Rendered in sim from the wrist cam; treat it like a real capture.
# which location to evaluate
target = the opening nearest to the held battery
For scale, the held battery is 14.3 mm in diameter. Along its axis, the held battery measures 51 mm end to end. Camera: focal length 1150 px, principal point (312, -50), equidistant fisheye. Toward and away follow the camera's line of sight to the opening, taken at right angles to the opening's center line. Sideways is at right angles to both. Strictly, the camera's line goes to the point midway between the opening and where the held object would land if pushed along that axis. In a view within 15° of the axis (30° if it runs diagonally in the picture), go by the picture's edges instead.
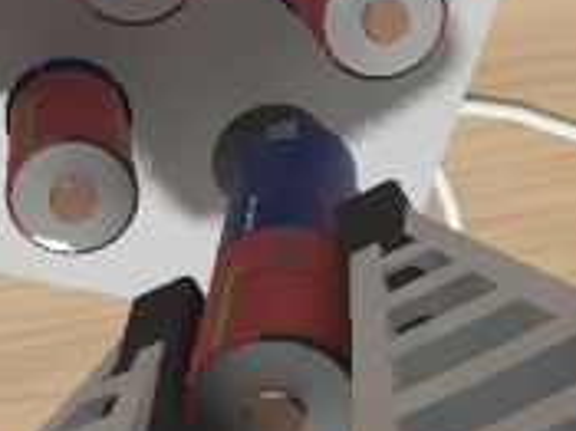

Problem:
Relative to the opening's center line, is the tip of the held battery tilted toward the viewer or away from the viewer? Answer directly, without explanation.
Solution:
Away
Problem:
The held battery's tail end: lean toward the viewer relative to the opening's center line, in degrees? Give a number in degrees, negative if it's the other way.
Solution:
+9.2
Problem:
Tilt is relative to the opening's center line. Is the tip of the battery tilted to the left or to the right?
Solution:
The tip is tilted to the right.
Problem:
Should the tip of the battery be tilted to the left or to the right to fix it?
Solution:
The tip should be tilted to the left.
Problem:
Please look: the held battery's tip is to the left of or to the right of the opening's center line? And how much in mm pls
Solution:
Right, 2 mm
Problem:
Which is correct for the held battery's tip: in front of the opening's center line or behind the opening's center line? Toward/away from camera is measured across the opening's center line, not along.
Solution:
In front
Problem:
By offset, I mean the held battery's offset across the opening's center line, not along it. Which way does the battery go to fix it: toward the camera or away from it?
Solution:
Away from the camera, 3 mm.
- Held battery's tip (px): (296, 177)
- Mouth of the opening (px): (272, 160)
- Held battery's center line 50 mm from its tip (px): (275, 411)
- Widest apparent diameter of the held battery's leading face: 121 px
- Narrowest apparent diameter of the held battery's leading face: 111 px
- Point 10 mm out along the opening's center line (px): (288, 194)
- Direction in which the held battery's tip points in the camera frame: [0.02, -0.18, 0.98]
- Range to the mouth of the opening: 14.8 cm
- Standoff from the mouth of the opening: 12 mm
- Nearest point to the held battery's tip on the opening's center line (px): (292, 203)
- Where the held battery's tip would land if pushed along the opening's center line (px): (276, 136)
